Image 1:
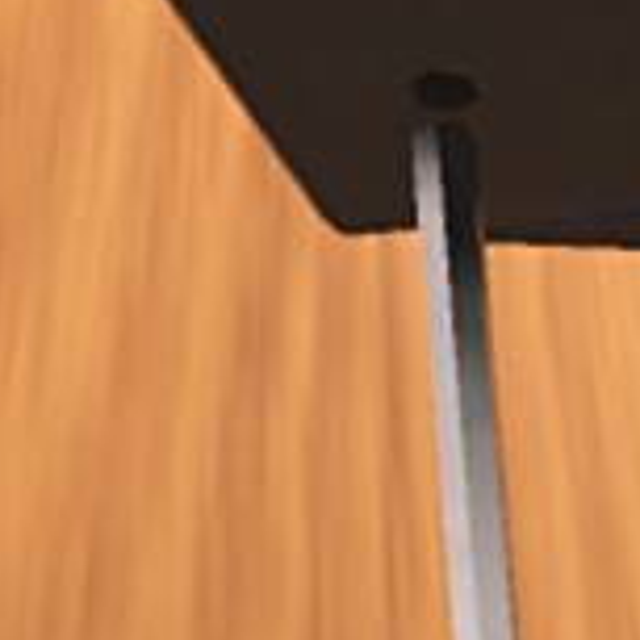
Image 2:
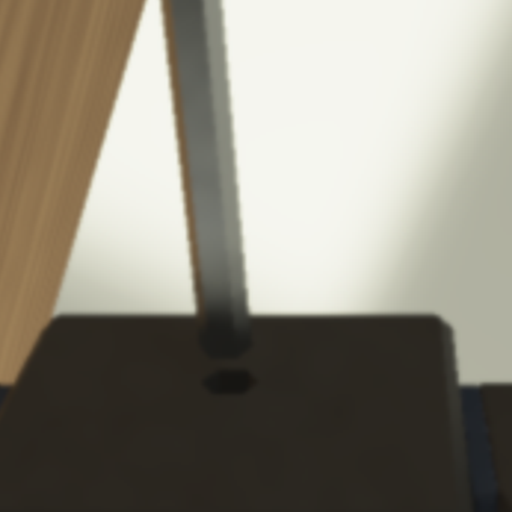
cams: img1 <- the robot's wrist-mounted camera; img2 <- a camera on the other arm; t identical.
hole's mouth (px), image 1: (443, 91)
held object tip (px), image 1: (444, 136)
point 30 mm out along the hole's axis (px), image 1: (446, 485)
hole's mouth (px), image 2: (230, 382)
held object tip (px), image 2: (226, 349)
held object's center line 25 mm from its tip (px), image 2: (198, 75)
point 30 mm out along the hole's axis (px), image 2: (202, 48)
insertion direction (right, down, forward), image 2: [0.00, 0.83, 0.56]
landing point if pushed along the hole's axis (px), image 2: (229, 382)
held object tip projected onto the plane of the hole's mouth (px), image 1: (443, 92)
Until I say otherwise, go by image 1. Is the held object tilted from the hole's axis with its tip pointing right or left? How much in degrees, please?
left, 4°
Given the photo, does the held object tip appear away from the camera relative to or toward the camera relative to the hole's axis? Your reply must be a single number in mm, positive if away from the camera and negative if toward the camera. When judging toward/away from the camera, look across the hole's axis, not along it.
0.1
